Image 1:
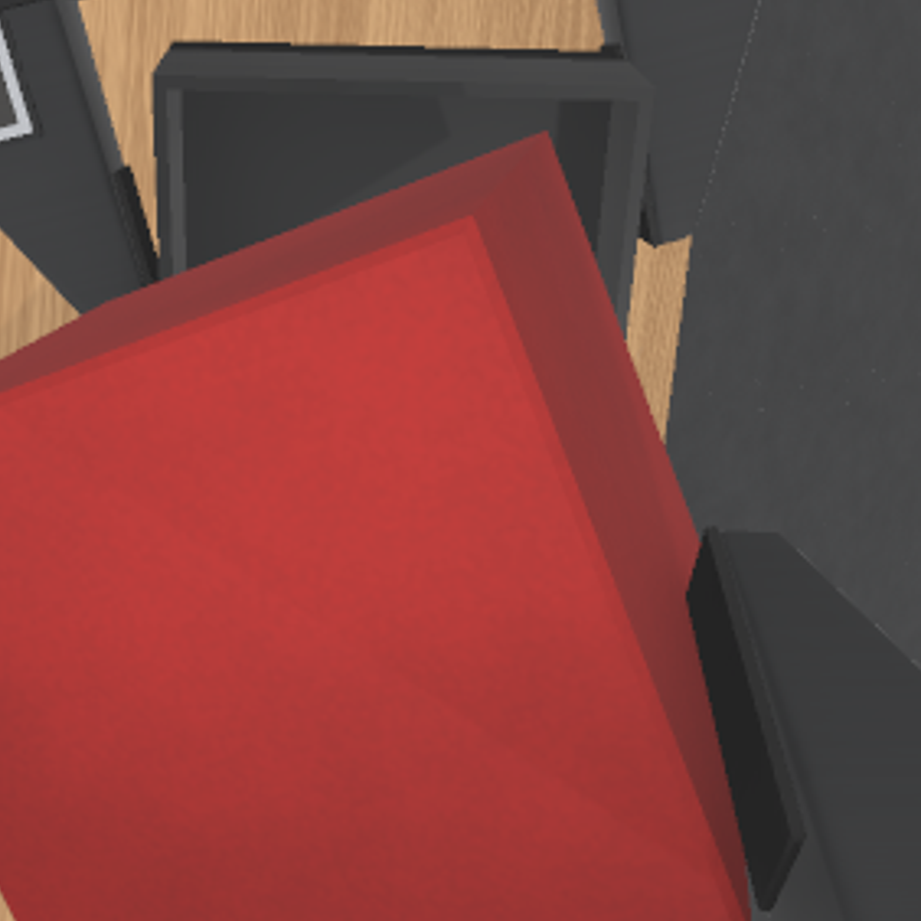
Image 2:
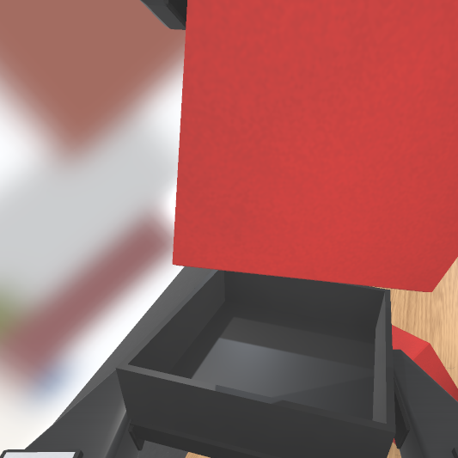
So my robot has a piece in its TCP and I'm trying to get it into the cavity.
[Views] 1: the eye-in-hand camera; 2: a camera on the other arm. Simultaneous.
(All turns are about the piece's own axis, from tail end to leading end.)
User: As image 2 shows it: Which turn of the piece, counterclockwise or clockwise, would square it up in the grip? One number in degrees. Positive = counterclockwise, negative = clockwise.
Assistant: -24
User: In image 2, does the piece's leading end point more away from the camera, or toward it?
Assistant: away
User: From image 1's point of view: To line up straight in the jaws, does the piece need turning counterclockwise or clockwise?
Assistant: clockwise
